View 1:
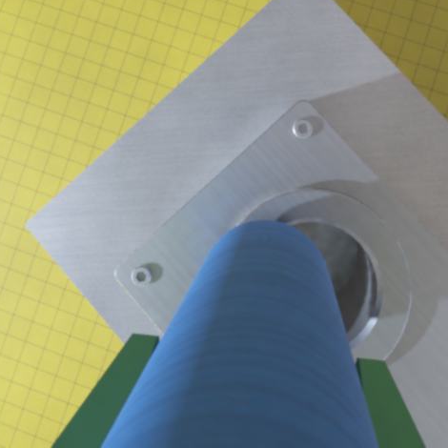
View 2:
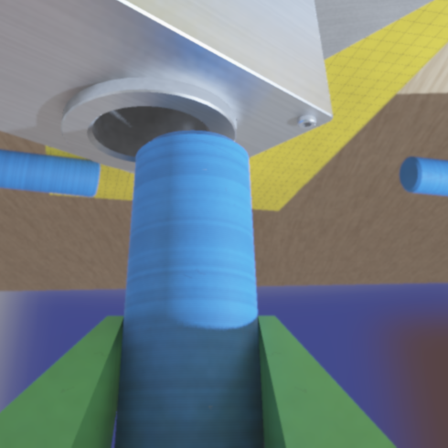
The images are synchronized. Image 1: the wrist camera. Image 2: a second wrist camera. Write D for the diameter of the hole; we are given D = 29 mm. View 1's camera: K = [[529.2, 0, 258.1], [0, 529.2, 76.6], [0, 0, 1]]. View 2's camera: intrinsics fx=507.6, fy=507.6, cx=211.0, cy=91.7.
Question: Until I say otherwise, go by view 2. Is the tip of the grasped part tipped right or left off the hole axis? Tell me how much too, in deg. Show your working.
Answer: Tip at [192, 153]
50 mm back along its center line: [190, 382]
If it were straight, that would be at [190, 382]
The difference has a component of 0.0 px left
At about 5.05 px/mm, that's 0.0 / 5.05 = 0.0 mm
Its tail end leans asin(0.0 / 50) = 0° that way
=> 0°
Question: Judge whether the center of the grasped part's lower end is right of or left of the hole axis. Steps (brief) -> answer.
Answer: Tip at [192, 153], hole at [150, 137]
Gap along the axis ≈ 3.8 mm
Pushed straight in, it lands at [192, 139]
Its miss has a component of 42.6 px right
Scale that way ≈ 3.95 px/mm
Offset = 42.6 / 3.95 = 10.8 mm
=> Right
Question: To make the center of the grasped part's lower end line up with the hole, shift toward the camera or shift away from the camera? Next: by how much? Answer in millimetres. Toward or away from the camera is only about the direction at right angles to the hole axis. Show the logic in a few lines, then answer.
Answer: View 2: tip at [192, 153], hole at [150, 137]
View 1: tip at [265, 283], hole at [313, 288]
Let g be the gap along the axis, d the offset away from view 2's camera, and s the offset to the right in view 2
s ≈ 10.8 mm
In view 2 it looks 3.3 mm out along the axis: 0.89 g + 0.46 d - 0.02 s = 3.3
In view 1 it looks -2.5 mm out along the axis: 0.3 g - 0.9 d - 0.31 s = -2.5
Solving: g = 3.8 mm, d = 0.3 mm
=> Toward, 0.3 mm
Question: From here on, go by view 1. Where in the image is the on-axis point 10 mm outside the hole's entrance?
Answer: [315, 304]
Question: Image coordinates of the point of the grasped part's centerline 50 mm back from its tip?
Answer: [251, 408]
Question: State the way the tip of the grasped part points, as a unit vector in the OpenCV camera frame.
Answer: [0.05, 0.07, 1.00]
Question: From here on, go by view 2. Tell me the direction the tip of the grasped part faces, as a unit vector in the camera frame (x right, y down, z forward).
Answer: [-0.01, -0.84, 0.54]
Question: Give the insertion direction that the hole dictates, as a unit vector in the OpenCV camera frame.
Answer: [-0.01, -0.84, 0.54]
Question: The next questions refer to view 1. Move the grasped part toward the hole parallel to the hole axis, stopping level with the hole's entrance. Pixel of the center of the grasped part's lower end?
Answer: [266, 277]
